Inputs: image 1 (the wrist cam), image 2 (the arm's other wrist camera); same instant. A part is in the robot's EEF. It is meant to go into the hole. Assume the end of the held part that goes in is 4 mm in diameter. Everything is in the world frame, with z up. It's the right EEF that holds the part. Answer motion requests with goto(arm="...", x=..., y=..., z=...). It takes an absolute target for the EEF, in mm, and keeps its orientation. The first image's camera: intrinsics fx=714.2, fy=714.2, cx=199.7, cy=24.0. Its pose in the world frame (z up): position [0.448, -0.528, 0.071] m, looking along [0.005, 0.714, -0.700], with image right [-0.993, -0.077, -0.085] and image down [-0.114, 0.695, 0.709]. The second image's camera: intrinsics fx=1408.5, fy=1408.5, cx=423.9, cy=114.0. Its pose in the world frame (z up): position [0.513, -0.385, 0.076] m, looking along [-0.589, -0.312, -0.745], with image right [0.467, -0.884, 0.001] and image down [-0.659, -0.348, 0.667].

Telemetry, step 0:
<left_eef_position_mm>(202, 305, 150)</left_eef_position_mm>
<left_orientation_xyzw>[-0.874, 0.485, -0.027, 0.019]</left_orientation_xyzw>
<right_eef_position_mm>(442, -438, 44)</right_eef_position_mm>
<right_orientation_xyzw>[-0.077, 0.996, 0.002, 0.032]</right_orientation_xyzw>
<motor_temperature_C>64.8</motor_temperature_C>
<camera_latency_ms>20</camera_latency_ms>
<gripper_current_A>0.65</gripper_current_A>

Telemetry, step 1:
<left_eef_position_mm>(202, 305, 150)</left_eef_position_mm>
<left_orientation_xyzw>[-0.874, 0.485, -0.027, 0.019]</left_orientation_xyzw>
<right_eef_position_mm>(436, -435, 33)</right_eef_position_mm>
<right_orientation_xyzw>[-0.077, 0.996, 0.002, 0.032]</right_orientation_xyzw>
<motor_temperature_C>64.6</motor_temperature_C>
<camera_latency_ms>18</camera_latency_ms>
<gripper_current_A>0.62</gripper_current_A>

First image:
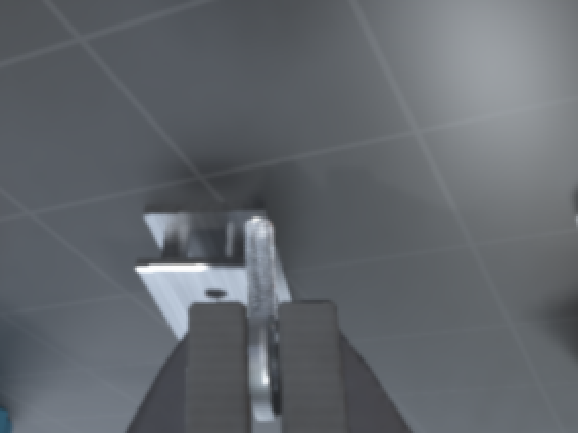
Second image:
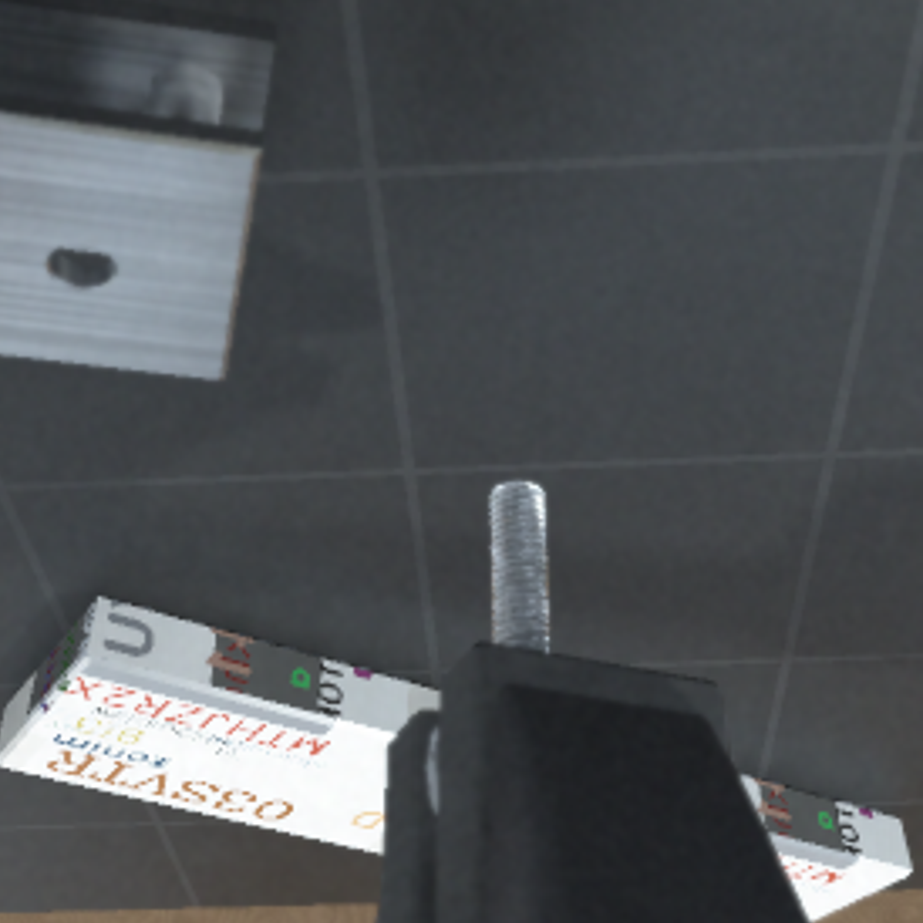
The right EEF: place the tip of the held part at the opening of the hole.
goto(arm="right", x=439, y=-400, z=28)
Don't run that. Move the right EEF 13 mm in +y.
goto(arm="right", x=436, y=-422, z=33)
